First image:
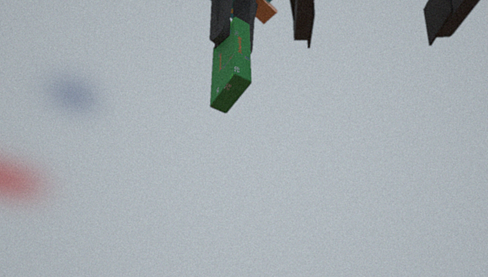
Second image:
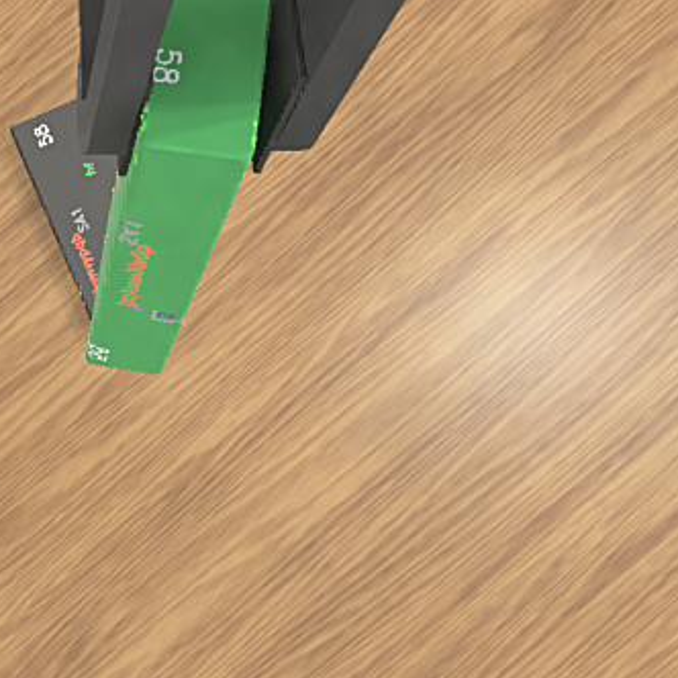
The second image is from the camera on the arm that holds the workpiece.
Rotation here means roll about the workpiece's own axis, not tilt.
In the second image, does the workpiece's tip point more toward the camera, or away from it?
Away
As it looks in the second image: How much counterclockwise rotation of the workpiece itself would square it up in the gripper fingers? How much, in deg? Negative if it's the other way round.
12
